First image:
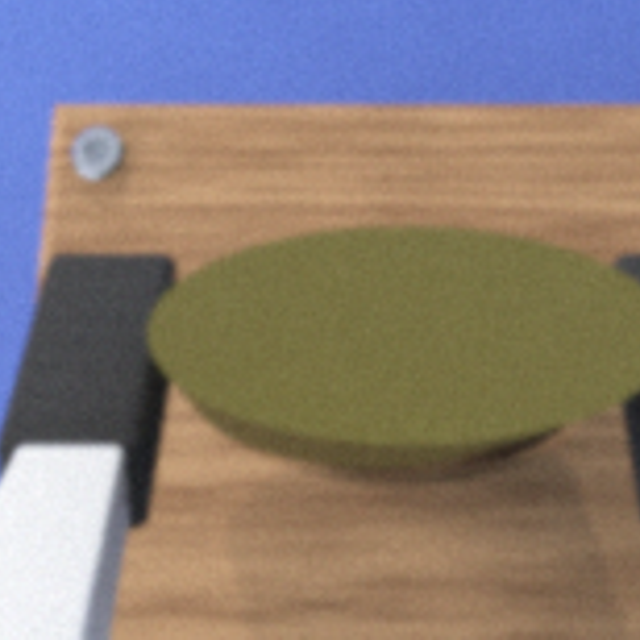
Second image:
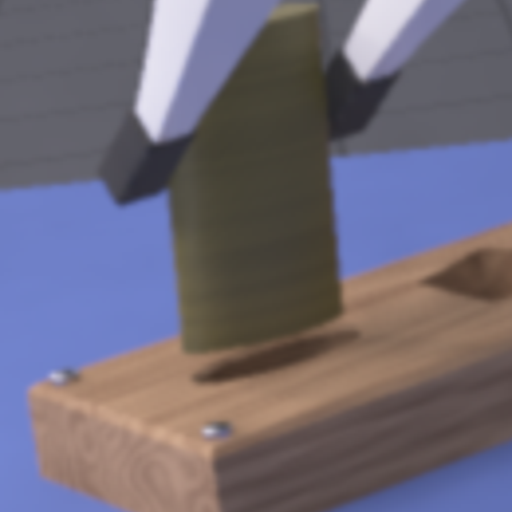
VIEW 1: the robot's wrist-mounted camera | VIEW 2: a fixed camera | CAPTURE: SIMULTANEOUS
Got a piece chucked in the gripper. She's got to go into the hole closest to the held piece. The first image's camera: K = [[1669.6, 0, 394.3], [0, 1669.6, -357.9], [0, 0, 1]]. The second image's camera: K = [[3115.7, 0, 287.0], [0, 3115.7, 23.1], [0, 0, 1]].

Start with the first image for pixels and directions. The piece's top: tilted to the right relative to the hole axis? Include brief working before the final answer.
Tip at (372, 389)
50 mm back along its center line: (405, 342)
If it were straight, that would be at (363, 337)
The difference has a component of 42.0 px to the right
At about 14.44 px/mm, that's 42.0 / 14.44 = 2.9 mm
Its top leans asin(2.9 / 50) = 3° that way, so its tip points to the left
Final answer: Yes
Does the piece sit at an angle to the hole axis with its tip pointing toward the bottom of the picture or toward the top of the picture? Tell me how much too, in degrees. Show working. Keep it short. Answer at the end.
Tip at (372, 389)
50 mm back along its center line: (405, 342)
If it were straight, that would be at (363, 337)
The difference has a component of 4.8 px toward the bottom of the picture
At about 15.58 px/mm, that's 4.8 / 15.58 = 0.3 mm
Its top leans asin(0.3 / 50) = 0° that way
Final answer: 0 degrees
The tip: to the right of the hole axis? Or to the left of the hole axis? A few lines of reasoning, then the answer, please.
Tip at (372, 389), hole at (401, 392)
Gap along the axis ≈ 5.0 mm
Pushed straight in, it lands at (372, 393)
Its miss has a component of 28.3 px to the left
Scale that way ≈ 10.16 px/mm
Offset = 28.3 / 10.16 = 2.8 mm
Final answer: Left
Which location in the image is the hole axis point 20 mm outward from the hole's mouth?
(401, 376)
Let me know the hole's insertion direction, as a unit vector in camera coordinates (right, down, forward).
[0.00, 0.47, 0.88]
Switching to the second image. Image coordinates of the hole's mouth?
(280, 353)
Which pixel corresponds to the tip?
(264, 331)
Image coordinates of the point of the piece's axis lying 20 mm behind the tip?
(254, 223)
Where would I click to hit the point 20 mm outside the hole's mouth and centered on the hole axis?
(265, 247)
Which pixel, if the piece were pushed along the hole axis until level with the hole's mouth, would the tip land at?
(268, 357)
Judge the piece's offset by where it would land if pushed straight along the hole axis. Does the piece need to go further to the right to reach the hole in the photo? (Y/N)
Y
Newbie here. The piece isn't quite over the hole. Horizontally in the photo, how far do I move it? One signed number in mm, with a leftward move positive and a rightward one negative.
-2.3 mm
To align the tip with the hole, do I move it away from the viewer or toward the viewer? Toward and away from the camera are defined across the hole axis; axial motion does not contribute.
Away
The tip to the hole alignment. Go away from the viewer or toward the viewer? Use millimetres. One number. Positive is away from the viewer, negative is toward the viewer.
1.6
